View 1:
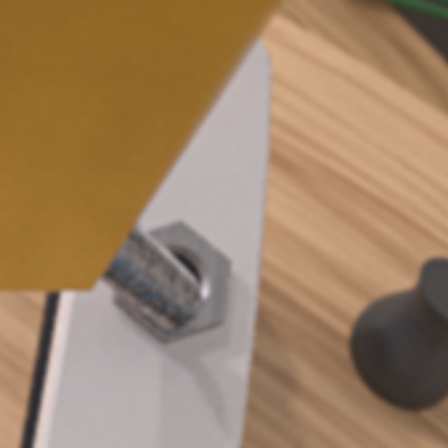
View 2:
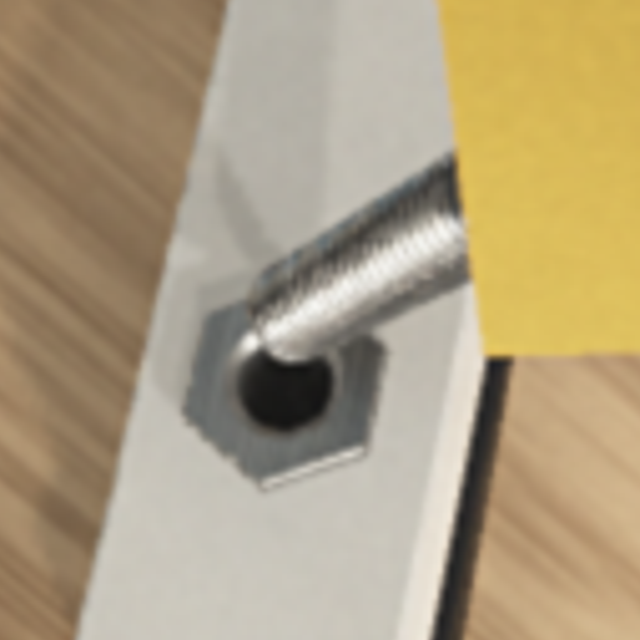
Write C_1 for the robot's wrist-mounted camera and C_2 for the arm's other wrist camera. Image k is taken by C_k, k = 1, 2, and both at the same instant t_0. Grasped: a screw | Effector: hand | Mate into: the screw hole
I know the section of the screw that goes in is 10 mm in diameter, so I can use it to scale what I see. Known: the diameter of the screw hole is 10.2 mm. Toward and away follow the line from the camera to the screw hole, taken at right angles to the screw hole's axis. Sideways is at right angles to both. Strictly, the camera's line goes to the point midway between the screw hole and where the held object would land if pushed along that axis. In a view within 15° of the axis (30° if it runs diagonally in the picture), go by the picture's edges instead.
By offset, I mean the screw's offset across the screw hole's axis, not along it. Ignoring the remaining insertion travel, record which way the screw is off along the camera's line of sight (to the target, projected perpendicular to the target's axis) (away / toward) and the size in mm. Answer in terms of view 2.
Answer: Away, 4.5 mm
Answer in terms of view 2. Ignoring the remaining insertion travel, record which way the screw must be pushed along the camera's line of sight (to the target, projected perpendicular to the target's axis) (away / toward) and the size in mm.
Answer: Toward, 4.5 mm
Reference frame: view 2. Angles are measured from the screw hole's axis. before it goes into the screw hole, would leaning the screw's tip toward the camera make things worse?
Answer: no
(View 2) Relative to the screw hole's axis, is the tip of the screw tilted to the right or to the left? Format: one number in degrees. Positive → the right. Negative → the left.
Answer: -28
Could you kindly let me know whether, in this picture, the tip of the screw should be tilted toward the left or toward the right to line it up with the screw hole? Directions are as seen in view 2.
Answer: The tip should be tilted toward the right.
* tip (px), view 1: [175, 301]
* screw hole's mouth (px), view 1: [174, 278]
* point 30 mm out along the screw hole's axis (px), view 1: [221, 207]
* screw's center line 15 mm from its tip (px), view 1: [139, 270]
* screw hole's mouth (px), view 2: [283, 380]
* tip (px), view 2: [289, 314]
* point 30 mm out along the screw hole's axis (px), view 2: [226, 268]
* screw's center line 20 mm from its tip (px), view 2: [386, 260]
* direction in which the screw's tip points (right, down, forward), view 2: [-0.53, 0.08, 0.84]
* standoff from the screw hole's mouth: 4.1 mm
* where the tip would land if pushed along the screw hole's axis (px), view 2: [295, 328]
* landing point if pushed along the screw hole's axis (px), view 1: [170, 309]
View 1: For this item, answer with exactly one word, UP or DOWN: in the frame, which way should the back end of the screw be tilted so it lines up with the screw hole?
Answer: DOWN
